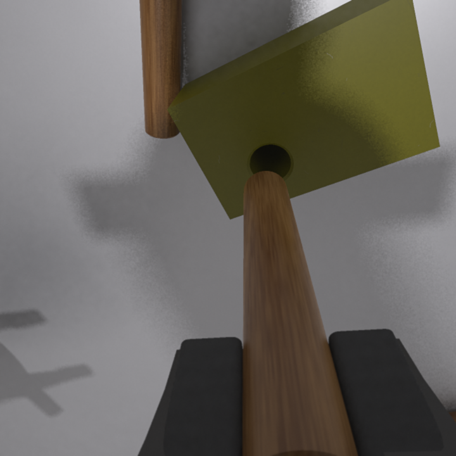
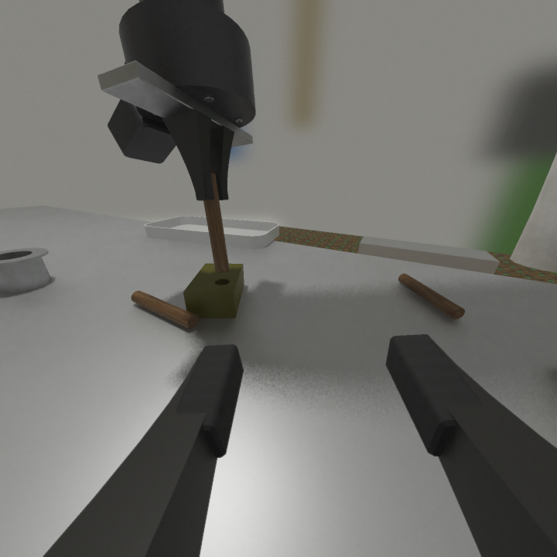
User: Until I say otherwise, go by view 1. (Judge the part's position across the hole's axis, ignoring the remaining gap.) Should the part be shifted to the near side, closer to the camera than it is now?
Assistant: Yes
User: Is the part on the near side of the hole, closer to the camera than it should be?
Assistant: No
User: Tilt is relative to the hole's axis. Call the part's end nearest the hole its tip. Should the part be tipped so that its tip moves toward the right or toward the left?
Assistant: Its tip should move toward the right.
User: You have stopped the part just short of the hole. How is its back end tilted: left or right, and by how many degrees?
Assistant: Right, 4°
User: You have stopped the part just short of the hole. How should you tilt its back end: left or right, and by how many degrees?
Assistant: Left, 4°
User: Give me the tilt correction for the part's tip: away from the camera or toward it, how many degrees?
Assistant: Toward the camera, 8°
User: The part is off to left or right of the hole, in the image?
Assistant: Left
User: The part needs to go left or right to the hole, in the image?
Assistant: Right
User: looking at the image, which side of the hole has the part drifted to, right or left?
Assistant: left
